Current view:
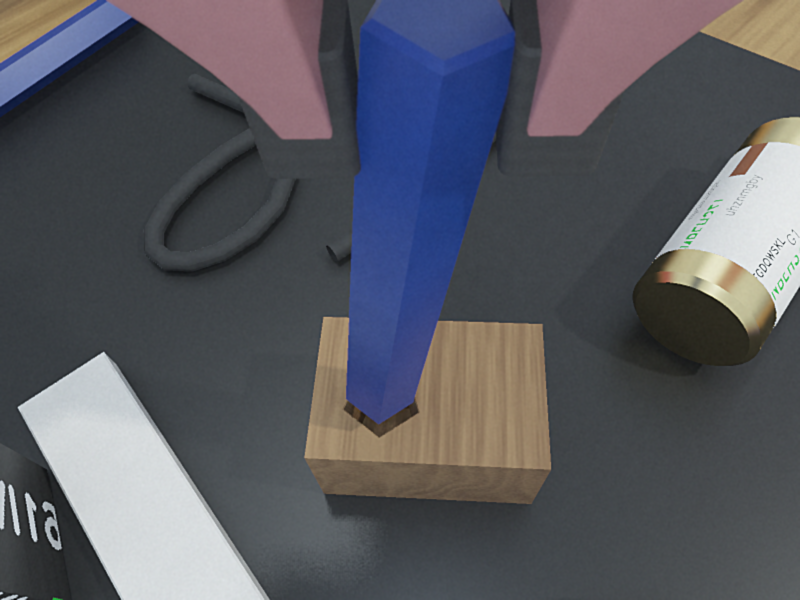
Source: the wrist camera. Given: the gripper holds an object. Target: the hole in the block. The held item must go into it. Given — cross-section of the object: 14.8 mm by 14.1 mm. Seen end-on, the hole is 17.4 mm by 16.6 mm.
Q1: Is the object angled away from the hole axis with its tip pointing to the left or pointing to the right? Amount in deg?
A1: left, 7°

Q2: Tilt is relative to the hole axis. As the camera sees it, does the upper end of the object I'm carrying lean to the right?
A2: Yes

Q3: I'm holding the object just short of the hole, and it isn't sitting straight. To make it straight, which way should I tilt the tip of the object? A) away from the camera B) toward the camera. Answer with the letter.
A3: B

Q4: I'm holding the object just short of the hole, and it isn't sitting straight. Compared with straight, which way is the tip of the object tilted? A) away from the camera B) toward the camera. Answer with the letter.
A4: A

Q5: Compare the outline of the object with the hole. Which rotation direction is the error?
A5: Counterclockwise

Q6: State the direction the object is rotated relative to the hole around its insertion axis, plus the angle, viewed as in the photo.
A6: counterclockwise, 2°

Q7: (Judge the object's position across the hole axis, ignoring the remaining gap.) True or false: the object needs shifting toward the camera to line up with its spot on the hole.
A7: False

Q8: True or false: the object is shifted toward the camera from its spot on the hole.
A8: True
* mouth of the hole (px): (381, 399)
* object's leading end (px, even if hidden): (379, 391)
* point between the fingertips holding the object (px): (429, 145)
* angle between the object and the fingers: 8°
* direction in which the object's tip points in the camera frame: [-0.09, 0.49, 0.87]
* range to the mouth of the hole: 15.2 cm
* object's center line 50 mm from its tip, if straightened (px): (359, 267)
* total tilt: 7°
